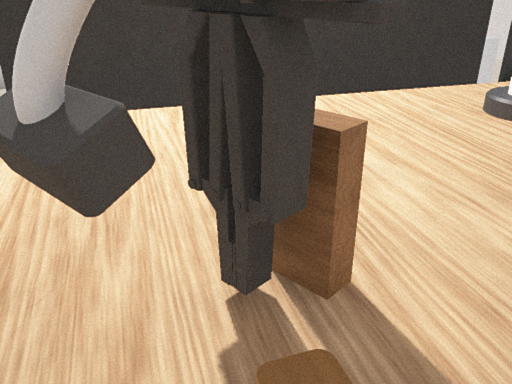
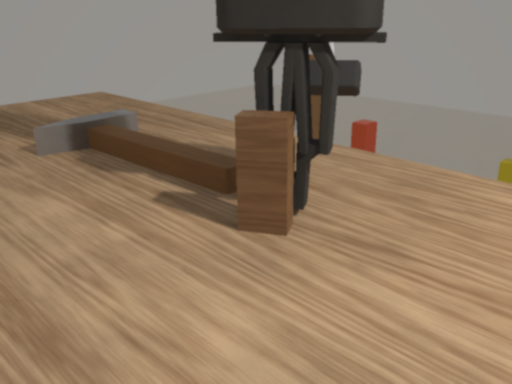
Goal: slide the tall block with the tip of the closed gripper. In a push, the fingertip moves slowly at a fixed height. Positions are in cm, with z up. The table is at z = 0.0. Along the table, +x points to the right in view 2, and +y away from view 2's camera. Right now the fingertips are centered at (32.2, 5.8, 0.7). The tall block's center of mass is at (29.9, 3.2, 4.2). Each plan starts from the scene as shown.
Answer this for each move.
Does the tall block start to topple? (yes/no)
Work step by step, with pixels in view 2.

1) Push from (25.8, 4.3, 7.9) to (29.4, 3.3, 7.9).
Center of mass: (265, 173)
Path: (205, 117) to (256, 120)
The push is 7.9 cm up, and the edge of the base is 1.8 cm past the center of mass.
Tipping takes table friction over about 0.2, and most tables have more.
Answer: yes

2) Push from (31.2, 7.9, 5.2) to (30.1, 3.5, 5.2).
Center of mass: (265, 173)
Path: (280, 141) to (267, 157)
The push is 5.2 cm up, and the edge of the base is 1.0 cm past the center of mass.
Tipping takes table friction over about 0.2, and most tables have more.
Answer: yes
